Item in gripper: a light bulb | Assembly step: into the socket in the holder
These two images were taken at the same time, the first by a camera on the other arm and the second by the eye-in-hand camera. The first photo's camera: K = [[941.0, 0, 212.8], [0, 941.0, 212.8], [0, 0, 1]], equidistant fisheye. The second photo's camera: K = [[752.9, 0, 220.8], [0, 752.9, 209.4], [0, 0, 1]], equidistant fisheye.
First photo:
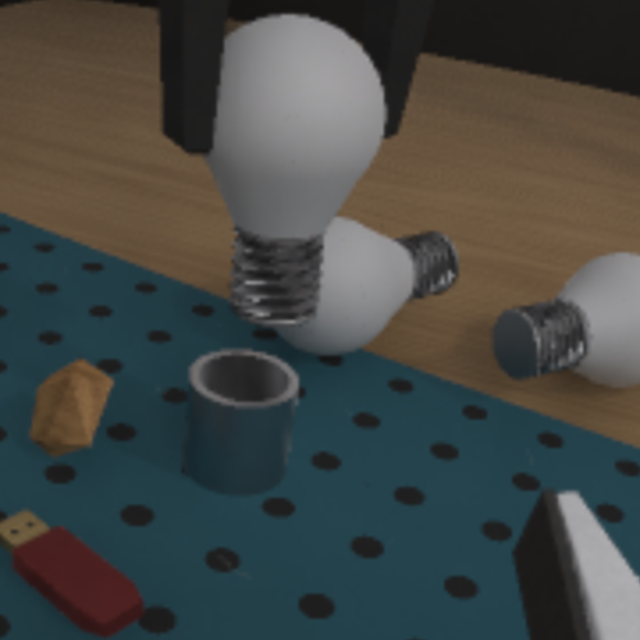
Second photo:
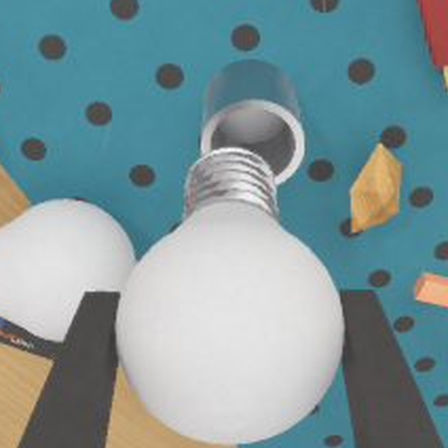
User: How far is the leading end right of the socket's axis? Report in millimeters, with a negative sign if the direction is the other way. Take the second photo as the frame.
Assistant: -6.9
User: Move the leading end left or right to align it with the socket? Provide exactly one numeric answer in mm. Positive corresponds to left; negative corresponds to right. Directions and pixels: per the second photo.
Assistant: -6.9
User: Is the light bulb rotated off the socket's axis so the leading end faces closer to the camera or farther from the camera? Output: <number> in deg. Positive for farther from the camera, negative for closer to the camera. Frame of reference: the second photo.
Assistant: -4
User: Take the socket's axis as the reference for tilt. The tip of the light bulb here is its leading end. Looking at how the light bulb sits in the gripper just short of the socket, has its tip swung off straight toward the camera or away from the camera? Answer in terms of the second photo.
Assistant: Its tip has swung 4° toward the camera.
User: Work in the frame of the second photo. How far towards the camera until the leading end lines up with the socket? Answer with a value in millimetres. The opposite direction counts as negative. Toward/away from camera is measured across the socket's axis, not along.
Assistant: -0.5
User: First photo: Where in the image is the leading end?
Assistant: [273, 309]
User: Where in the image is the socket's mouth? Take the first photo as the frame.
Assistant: [244, 377]
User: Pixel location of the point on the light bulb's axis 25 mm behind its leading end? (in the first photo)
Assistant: [279, 226]
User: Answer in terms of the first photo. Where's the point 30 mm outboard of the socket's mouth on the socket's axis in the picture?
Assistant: [254, 284]
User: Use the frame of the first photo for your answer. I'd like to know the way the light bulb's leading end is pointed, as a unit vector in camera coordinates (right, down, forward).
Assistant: [-0.05, 0.95, 0.31]
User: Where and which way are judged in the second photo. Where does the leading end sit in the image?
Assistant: [230, 182]
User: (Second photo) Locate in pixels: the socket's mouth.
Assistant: [252, 146]
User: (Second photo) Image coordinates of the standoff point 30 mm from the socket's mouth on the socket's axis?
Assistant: [255, 200]
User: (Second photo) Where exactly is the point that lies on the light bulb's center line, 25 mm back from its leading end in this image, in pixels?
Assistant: [230, 239]
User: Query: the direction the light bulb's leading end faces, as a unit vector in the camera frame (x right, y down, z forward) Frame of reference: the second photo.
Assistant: [0.01, -0.62, 0.79]
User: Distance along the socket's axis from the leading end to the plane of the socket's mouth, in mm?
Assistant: 21.2 mm
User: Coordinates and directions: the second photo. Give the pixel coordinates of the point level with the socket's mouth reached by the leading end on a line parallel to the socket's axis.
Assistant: [230, 146]
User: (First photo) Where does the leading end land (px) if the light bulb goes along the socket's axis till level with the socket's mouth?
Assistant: [265, 373]
